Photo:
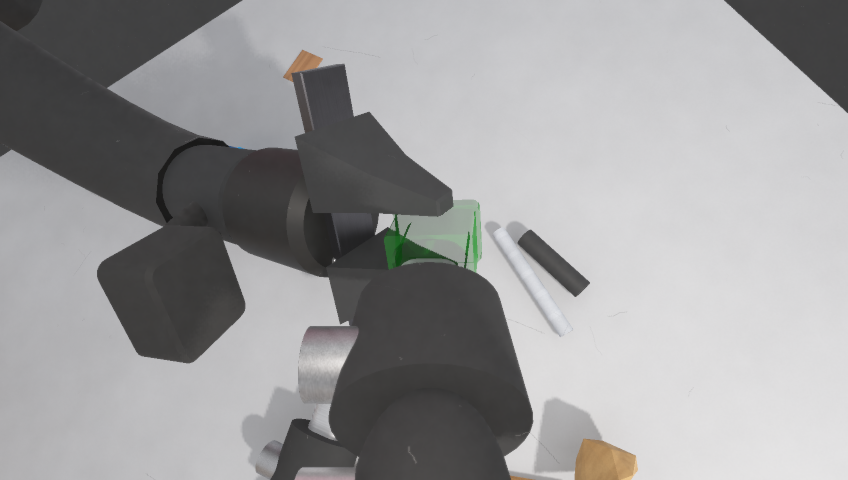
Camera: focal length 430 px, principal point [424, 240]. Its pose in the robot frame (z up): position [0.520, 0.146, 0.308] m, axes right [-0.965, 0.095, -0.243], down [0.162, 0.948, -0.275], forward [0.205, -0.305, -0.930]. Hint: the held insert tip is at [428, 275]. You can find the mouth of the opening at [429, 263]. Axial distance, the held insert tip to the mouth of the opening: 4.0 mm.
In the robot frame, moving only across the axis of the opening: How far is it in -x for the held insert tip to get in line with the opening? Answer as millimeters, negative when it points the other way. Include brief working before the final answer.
Move right ≈ -0.8 mm, along [-0.89, 0.35, -0.28]
Move away from the camera ≈ -2.8 mm, along [0.45, 0.63, -0.64]
x: -0.8 × -0.89 + -2.8 × 0.45 = -0.5 mm
Answer: +0.5

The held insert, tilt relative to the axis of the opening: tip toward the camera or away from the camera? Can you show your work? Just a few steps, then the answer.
If it were straight, the held insert would be seen about 34° from end-on
It's seen about 29° from end-on
Its rear end leans 34 - 29 = 5° toward the camera, so its tip points away from the camera
Answer: Away

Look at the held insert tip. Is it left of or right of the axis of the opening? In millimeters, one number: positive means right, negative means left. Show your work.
Tip at [428, 275], opening at [429, 263]
Gap along the axis ≈ 4.0 mm
Pushed straight in, it lands at [430, 270]
Its miss has a component of 2.3 px right
Scale that way ≈ 2.74 px/mm
Offset = 2.3 / 2.74 = 0.8 mm
Answer: +0.8

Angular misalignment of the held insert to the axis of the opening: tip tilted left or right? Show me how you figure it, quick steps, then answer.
Tip at [428, 275]
50 mm back along its center line: [430, 373]
If it were straight, that would be at [400, 380]
The difference has a component of 26.2 px right
At about 3.94 px/mm, that's 26.2 / 3.94 = 6.6 mm
Its rear end leans asin(6.6 / 50) = 8° that way, so its tip points left
Answer: Left

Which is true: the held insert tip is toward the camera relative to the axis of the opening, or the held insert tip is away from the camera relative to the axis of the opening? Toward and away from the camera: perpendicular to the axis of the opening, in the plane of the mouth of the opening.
Away

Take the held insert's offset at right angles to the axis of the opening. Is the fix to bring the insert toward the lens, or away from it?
Toward the lens, 2.8 mm.

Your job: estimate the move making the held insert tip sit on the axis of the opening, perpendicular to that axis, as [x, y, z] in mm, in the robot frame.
[-0.5, -2.1, 2.0]

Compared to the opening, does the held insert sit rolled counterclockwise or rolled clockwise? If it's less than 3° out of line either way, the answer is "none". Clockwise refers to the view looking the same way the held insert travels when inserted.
Clockwise

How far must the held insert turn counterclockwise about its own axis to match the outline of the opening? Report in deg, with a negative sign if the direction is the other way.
+6

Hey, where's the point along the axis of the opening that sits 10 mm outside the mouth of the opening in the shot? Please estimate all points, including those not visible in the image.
[425, 278]

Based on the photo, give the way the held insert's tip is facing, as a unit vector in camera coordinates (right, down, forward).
[0.00, -0.42, 0.91]

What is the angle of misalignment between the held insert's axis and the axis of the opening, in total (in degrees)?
9°
